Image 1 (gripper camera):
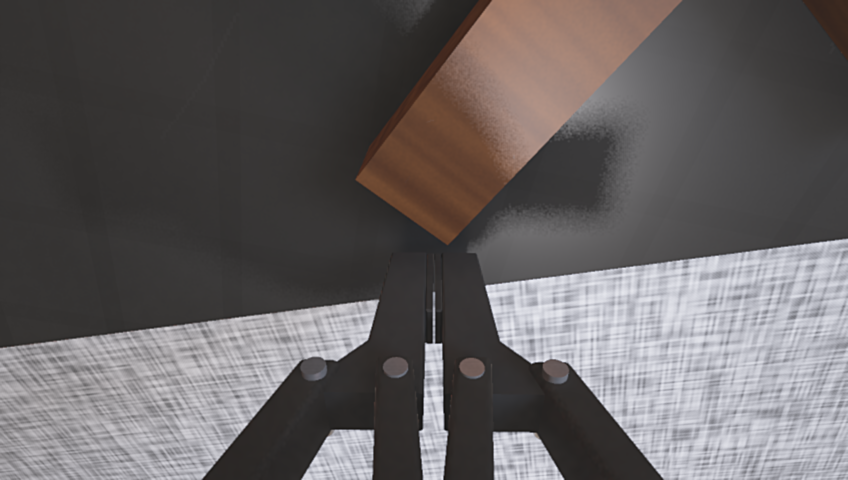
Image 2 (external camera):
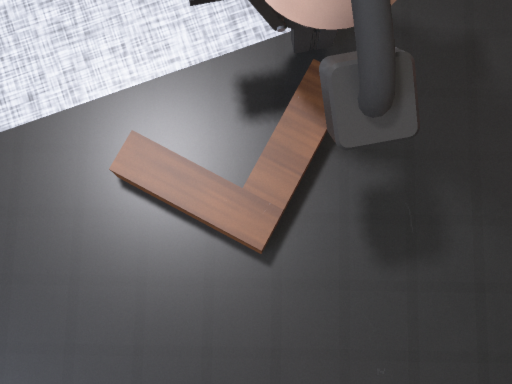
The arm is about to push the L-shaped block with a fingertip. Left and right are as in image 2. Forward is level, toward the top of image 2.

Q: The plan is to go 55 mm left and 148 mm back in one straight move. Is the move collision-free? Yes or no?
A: No
